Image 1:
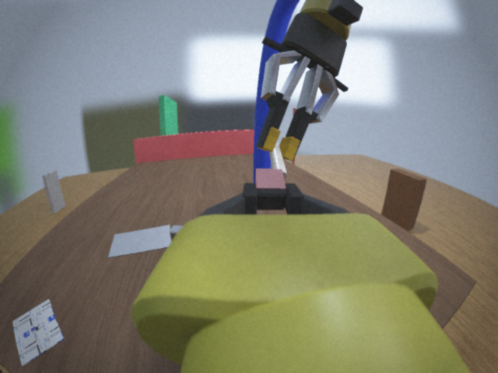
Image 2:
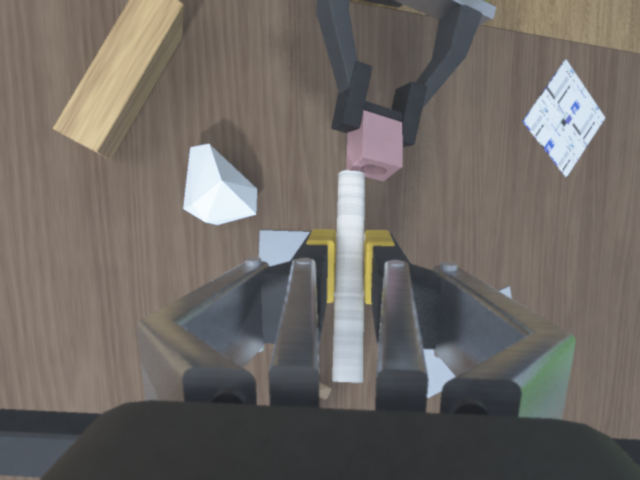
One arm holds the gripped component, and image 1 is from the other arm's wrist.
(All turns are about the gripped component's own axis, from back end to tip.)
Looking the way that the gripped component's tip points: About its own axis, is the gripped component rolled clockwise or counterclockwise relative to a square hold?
Clockwise
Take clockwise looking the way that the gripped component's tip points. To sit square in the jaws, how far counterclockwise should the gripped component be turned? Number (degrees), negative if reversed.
9.2
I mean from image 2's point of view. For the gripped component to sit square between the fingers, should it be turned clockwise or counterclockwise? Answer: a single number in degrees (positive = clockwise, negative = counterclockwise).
-9.2
